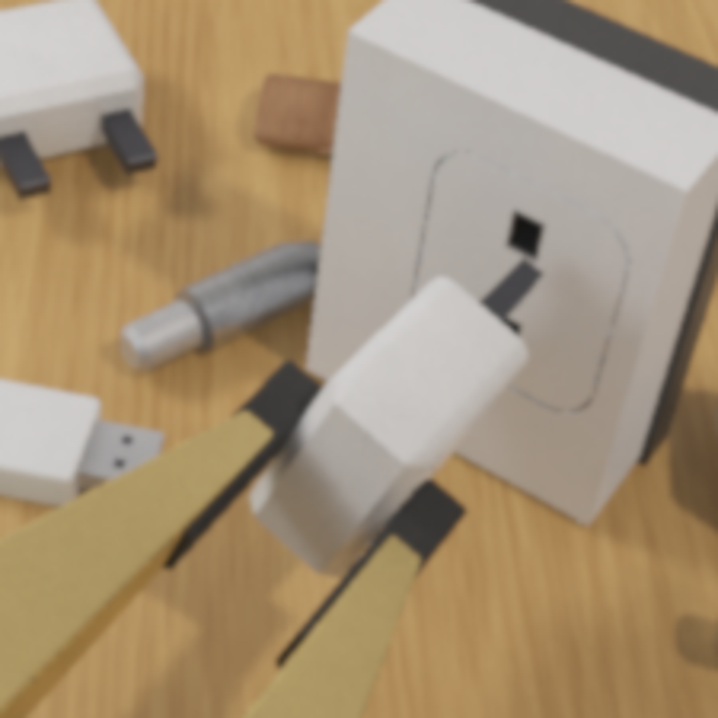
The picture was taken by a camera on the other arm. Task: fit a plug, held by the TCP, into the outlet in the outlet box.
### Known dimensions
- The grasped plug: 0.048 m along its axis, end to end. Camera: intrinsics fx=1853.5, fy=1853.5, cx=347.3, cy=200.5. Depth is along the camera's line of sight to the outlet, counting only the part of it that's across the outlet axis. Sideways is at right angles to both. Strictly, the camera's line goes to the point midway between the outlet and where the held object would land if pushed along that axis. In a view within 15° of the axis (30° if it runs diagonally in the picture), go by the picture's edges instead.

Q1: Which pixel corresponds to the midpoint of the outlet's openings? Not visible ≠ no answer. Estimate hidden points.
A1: (514, 286)
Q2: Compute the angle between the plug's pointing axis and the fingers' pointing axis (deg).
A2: 5.2°
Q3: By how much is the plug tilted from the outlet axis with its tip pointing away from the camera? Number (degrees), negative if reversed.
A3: 3.2
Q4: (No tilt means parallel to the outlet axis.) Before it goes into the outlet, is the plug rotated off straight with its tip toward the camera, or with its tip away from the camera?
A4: It's rotated with its tip away from the camera.
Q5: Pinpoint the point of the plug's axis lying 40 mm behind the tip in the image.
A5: (357, 459)
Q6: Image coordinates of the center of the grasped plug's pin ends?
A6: (494, 316)
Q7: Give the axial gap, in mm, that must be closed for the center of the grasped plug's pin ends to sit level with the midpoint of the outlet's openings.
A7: 8 mm
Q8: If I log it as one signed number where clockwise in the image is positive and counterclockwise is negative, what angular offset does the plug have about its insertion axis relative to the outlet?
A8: 17.9°
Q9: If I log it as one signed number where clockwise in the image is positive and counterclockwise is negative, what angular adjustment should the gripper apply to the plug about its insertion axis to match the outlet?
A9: -17.9°
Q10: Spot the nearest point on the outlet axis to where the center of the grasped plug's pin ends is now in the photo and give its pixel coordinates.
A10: (489, 313)
